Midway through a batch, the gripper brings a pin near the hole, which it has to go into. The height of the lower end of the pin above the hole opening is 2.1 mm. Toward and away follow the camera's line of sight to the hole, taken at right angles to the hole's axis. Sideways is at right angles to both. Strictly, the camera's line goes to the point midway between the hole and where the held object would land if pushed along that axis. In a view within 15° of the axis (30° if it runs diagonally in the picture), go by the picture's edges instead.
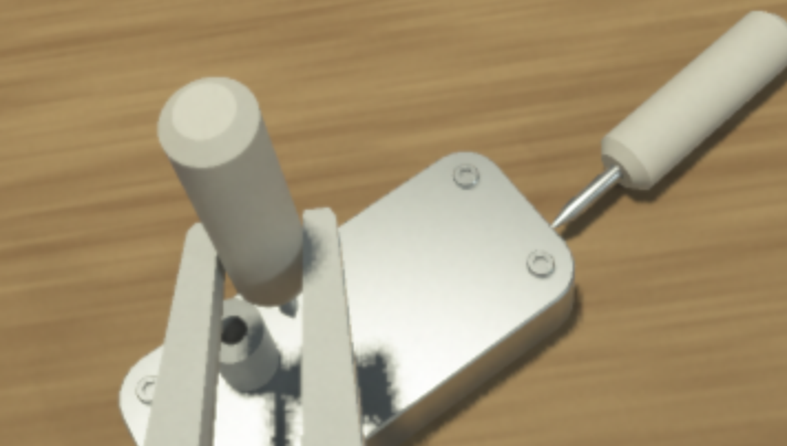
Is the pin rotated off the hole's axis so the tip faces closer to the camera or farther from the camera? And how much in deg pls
0°

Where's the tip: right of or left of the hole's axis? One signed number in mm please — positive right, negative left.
8

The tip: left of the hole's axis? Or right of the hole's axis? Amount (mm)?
Right, 8 mm

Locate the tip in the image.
(294, 317)

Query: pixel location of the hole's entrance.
(232, 330)

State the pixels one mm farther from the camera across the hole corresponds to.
6.7

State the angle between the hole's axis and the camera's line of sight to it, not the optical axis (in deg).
24°

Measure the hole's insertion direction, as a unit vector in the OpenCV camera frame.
[0.16, 0.63, 0.76]

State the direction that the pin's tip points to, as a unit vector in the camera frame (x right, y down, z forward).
[0.16, 0.63, 0.76]

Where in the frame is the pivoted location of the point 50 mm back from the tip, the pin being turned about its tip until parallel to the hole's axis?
(215, 136)

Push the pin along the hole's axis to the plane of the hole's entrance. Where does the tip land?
(296, 323)
